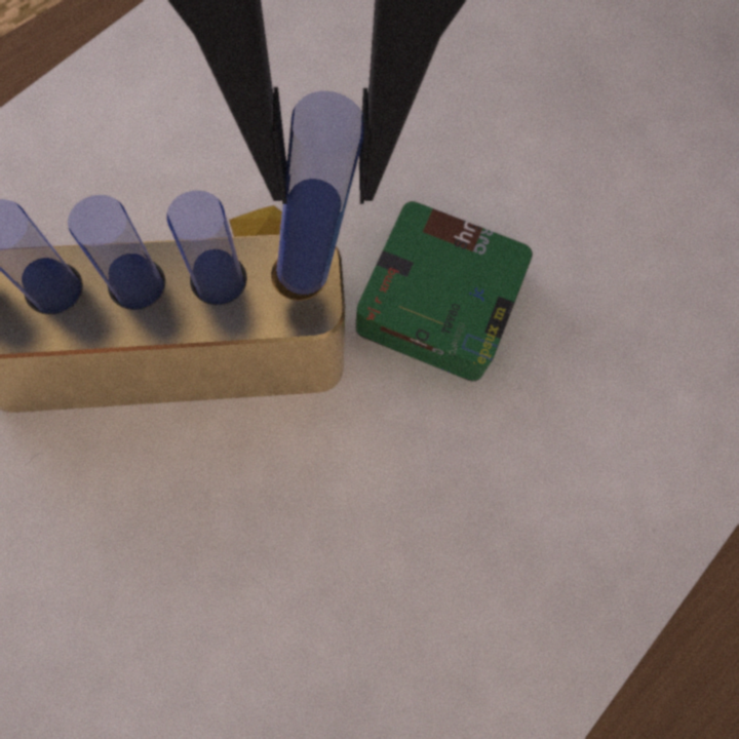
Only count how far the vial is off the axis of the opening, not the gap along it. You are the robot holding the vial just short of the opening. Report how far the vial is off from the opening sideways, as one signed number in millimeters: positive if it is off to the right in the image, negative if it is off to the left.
+1.2 mm
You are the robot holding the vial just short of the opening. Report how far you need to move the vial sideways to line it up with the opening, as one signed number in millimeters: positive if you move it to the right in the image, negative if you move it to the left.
-1.2 mm
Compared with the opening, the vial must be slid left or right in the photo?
Left
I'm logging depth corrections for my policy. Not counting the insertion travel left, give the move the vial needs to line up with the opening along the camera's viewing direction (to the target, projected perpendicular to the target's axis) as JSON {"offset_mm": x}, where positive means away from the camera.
{"offset_mm": 6.9}
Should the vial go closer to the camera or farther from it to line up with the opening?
Farther
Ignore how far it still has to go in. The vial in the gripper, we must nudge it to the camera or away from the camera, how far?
Away from the camera, 6.9 mm.
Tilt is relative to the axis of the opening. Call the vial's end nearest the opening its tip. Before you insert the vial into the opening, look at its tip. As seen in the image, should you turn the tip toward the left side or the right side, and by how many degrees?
The right side, 7 degrees
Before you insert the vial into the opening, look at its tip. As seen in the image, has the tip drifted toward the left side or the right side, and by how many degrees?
The left side, 7 degrees
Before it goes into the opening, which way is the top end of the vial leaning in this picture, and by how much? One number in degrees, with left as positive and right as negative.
-7°
